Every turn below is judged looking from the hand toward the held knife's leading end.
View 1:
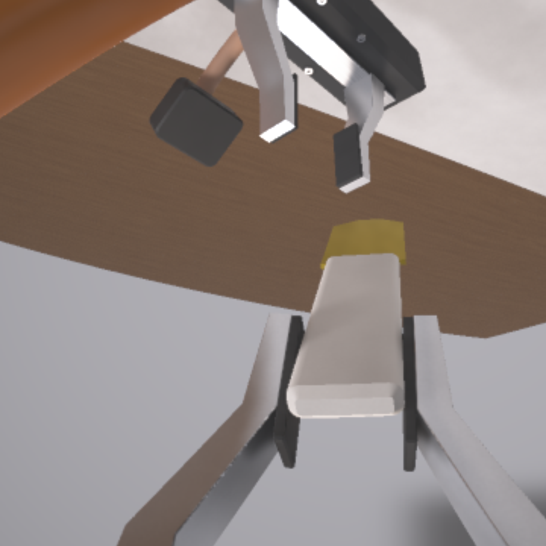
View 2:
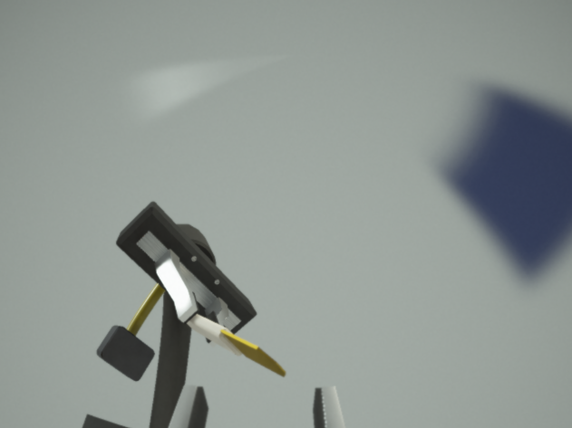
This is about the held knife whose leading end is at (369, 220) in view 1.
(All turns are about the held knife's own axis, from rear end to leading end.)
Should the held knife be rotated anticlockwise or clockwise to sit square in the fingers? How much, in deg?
4° clockwise
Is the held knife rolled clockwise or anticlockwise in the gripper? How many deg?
4° anticlockwise
